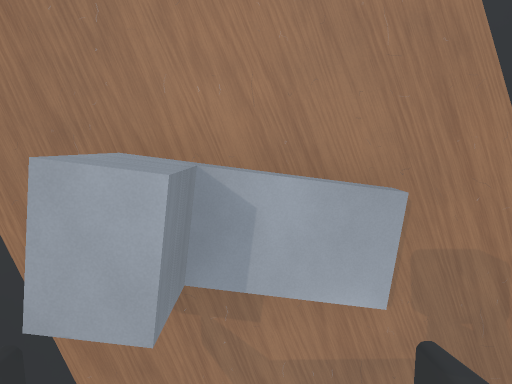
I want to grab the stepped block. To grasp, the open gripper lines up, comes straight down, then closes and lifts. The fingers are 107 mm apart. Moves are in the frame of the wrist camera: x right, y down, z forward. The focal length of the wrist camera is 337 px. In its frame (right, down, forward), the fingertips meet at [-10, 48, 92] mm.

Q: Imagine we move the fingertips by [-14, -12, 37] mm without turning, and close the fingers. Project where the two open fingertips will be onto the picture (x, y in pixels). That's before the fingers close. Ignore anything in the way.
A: [54, 288] and [333, 285]

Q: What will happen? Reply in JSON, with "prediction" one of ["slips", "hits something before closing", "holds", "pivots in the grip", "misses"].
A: {"prediction": "holds"}
